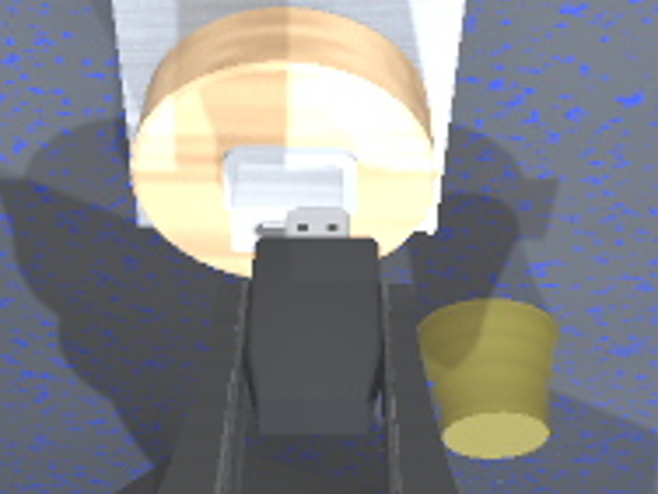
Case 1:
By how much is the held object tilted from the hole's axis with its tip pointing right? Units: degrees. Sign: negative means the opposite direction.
0

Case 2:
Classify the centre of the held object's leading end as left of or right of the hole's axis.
Right

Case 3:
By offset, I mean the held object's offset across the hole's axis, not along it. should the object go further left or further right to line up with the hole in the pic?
further left

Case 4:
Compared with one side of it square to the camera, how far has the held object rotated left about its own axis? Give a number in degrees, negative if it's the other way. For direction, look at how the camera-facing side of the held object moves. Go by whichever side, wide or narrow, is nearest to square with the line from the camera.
+2

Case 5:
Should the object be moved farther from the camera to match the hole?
Yes

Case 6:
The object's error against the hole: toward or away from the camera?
Toward
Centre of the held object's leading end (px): (318, 214)
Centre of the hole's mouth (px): (287, 231)
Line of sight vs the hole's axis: 49 deg
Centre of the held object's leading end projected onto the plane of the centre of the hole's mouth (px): (318, 201)
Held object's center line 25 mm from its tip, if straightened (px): (313, 389)
